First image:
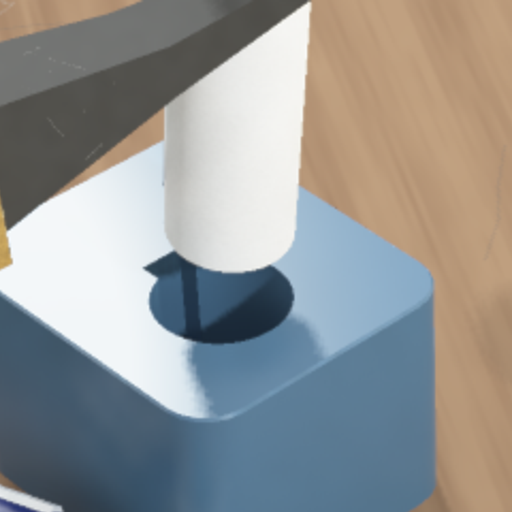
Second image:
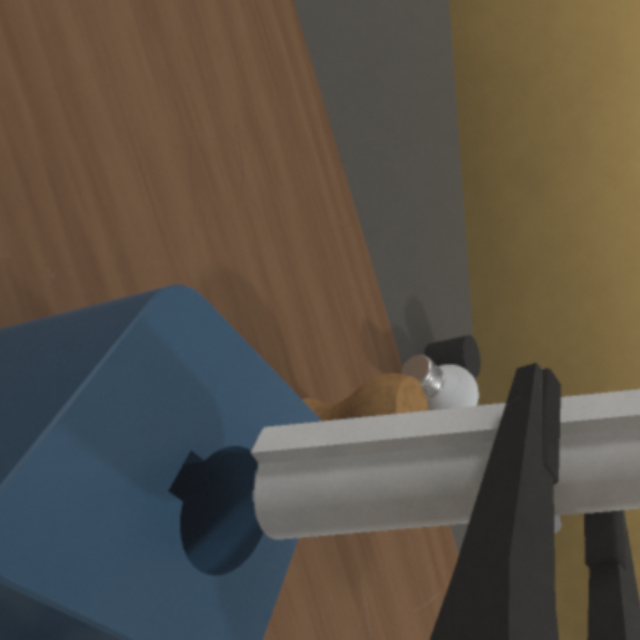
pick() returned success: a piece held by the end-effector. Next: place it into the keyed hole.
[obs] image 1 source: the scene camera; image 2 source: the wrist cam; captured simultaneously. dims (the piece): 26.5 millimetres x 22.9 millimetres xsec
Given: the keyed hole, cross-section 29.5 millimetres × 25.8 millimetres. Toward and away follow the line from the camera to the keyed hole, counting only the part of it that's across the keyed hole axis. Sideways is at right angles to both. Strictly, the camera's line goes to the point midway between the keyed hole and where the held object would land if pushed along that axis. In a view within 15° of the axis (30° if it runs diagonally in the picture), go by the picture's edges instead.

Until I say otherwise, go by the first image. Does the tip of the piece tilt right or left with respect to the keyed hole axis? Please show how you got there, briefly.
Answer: Tip at (229, 231)
30 mm back along its center line: (235, 100)
If it were straight, that would be at (219, 88)
The difference has a component of 15.0 px right
At about 5.96 px/mm, that's 15.0 / 5.96 = 2.5 mm
Its back end leans asin(2.5 / 30) = 5° that way, so its tip points left
Answer: Left
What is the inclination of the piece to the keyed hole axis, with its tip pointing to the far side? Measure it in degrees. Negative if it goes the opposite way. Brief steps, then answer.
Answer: Tip at (229, 231)
30 mm back along its center line: (235, 100)
If it were straight, that would be at (219, 88)
The difference has a component of 11.2 px to the near side
At about 3.4 px/mm, that's 11.2 / 3.4 = 3.3 mm
Its back end leans asin(3.3 / 30) = 6° that way, so its tip points to the far side
Answer: 6
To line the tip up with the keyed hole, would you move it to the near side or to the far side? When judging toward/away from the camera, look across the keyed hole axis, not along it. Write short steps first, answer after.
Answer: The first image: tip at (229, 231), keyed hole at (221, 298)
The second image: tip at (283, 480), keyed hole at (229, 507)
Let g be the gap along the axis, d the offset away from the first image's camera, and s the offset to the right in the first image
s ≈ 2.2 mm
In the first image it looks 11.7 mm out along the axis: 0.79 g + 0.62 d = 11.7
In the second image it looks -3.5 mm across the axis (down is positive): -0.94 d - 0.33 s = -3.5
Solving: g = 12.5 mm, d = 3.0 mm
Answer: Near side
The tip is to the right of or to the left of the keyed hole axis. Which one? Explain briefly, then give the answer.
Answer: Tip at (229, 231), keyed hole at (221, 298)
Gap along the axis ≈ 12.6 mm
Pushed straight in, it lands at (233, 287)
Its miss has a component of 12.4 px right
Scale that way ≈ 5.65 px/mm
Offset = 12.4 / 5.65 = 2.2 mm
Answer: Right
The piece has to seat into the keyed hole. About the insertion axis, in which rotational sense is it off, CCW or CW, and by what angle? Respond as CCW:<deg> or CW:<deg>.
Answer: CW:3
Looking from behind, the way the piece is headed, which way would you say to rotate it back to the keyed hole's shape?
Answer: Counterclockwise.
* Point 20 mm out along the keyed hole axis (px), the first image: (214, 207)
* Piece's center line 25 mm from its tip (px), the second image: (390, 470)
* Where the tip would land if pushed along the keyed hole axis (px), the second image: (234, 489)
